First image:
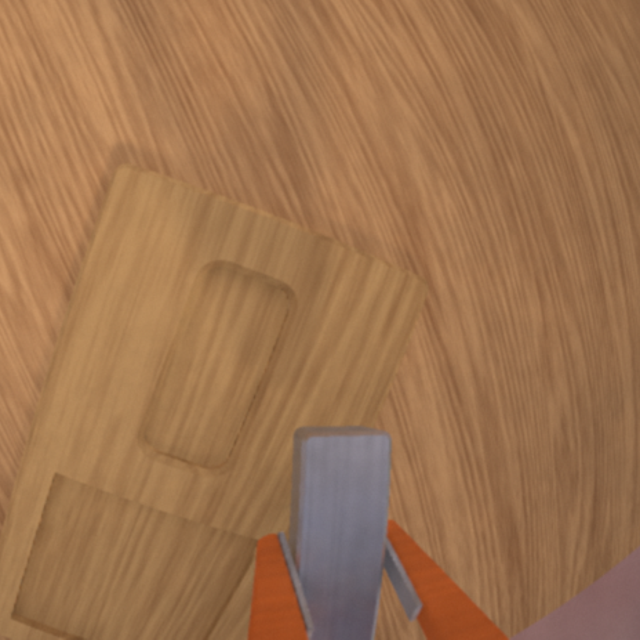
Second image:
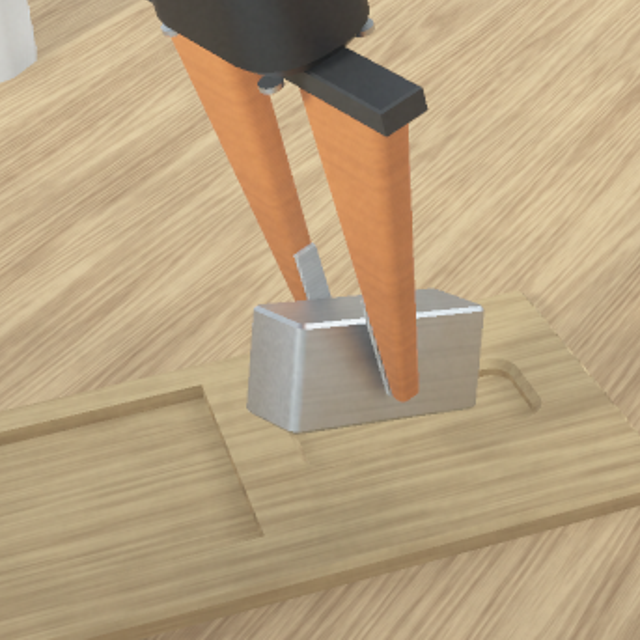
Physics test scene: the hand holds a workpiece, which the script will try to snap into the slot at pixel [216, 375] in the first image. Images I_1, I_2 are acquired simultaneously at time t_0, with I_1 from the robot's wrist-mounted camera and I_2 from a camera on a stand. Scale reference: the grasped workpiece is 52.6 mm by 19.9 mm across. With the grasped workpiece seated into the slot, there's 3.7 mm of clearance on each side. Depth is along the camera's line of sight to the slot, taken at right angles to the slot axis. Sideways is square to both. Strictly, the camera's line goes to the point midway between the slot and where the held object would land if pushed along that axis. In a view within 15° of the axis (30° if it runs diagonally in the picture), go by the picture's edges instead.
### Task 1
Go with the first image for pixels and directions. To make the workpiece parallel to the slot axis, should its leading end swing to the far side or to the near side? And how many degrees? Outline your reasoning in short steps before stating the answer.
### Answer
Leading end at (326, 525)
20 mm back along its center line: (338, 546)
If it were straight, that would be at (346, 569)
The difference has a component of 21.3 px to the near side
At about 3.27 px/mm, that's 21.3 / 3.27 = 6.5 mm
Its rear end leans asin(6.5 / 20) = 19° that way, so its leading end points to the far side
Final answer: 19° to the near side
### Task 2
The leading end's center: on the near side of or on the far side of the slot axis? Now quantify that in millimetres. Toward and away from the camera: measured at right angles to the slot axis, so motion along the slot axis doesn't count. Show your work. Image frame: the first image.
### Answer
The first image: leading end at (326, 525), slot at (216, 375)
The second image: leading end at (363, 409), slot at (412, 410)
Let g be the gap along the axis, d the offset away from the first image's camera, and s the offset to the right in the first image
s ≈ 13.8 mm
In the first image it looks 44.9 mm out along the axis: 0.26 g + 0.95 d - 0.18 s = 44.9
In the second image it looks 1.1 mm out along the axis: 0.84 g - 0.46 d - 0.3 s = 1.1
Solving: g = 29.2 mm, d = 41.9 mm
Final answer: 41.9 mm to the far side
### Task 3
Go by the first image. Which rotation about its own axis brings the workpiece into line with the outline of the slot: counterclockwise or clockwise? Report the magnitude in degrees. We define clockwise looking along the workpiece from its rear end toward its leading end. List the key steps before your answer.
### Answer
Across its leading end, its midline runs from (292, 525) to (360, 524)
Matched to the slot, that would run from (295, 514) to (357, 535)
So it's rolled about 20° counterclockwise
Final answer: 20° clockwise
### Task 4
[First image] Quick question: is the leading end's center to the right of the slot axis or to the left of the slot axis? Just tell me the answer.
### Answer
Right
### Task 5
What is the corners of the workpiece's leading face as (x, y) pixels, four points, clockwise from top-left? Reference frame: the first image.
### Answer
(296, 430), (364, 428), (351, 611), (285, 612)
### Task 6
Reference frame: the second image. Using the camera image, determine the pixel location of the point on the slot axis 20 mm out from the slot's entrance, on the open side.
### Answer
(405, 343)
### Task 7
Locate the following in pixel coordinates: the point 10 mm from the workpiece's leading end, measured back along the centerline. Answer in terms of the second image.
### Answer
(366, 367)
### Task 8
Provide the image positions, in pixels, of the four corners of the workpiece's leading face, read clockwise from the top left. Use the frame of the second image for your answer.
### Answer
(247, 411), (425, 387), (474, 408), (293, 435)
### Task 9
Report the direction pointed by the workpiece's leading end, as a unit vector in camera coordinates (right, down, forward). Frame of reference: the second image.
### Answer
[-0.08, 0.98, 0.17]
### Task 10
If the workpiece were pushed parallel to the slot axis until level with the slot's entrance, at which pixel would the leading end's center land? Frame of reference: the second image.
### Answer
(374, 514)
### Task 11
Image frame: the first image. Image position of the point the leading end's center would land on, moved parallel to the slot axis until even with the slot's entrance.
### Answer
(304, 477)
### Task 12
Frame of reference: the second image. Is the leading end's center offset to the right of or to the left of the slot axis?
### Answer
Left
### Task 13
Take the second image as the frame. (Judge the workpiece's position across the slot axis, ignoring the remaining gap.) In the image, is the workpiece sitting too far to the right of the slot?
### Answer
No
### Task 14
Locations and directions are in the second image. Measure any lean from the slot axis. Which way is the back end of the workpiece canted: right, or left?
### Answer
It's canted right.
